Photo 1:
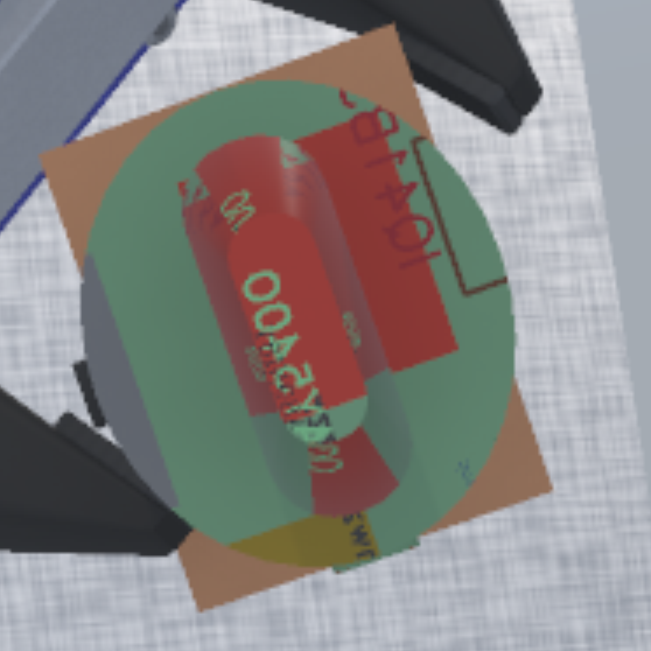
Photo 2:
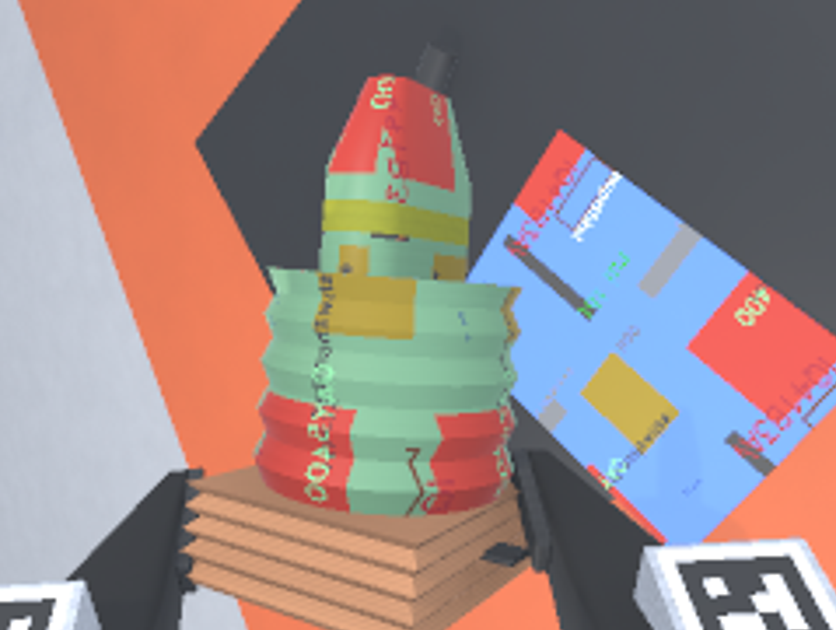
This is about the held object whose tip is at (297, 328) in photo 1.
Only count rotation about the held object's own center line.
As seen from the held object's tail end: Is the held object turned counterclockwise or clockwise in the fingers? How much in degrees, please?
counterclockwise, 32°
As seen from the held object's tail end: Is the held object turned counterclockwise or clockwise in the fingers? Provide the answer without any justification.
counterclockwise
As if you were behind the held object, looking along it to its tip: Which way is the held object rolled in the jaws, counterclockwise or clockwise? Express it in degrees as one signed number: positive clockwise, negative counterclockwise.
-32
